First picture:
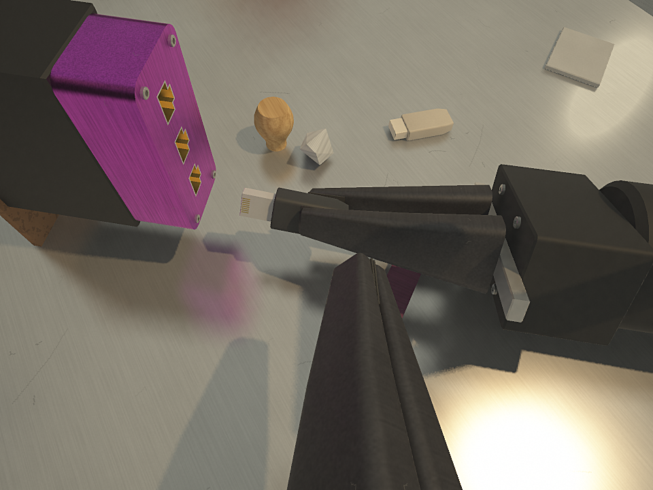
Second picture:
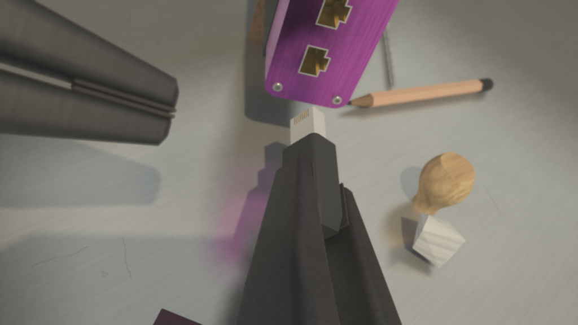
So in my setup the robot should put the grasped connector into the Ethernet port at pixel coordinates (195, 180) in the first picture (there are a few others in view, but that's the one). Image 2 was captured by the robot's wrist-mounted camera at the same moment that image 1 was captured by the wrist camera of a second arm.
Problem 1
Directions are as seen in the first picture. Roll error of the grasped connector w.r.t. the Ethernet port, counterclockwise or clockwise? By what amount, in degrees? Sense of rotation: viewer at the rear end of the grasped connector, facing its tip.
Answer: Clockwise, 30°

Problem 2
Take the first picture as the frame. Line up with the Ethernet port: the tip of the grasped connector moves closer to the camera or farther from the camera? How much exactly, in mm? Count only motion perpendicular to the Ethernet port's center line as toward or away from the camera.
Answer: Closer, 10.3 mm

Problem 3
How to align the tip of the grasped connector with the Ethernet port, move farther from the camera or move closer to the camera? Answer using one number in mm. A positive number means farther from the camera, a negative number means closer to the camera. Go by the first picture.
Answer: -10.3

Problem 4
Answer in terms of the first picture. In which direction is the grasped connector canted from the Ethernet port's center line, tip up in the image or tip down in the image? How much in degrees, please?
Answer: Up, 2°

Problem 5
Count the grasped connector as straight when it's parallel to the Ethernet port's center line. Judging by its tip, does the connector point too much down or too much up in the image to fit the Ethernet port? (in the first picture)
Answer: up

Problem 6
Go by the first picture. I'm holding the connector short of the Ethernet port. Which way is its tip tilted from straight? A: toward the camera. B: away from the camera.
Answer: A

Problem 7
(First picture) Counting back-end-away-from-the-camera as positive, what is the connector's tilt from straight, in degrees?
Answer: 8 degrees
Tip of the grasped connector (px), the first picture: (242,201)
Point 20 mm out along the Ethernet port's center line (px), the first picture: (239,187)
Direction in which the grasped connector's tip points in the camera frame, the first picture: [-0.98, -0.18, -0.10]
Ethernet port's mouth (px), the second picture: (312,61)
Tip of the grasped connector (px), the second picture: (307,116)
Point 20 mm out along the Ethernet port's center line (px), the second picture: (315,93)
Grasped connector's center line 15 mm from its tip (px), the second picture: (308,147)
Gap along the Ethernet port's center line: 19.4 mm
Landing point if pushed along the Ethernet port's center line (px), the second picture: (305,85)
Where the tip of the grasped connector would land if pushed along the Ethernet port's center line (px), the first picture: (201,195)

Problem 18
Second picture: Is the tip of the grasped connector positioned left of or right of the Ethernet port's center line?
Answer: Left

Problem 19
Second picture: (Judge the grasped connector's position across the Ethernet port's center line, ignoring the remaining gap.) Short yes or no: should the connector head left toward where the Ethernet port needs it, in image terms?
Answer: No
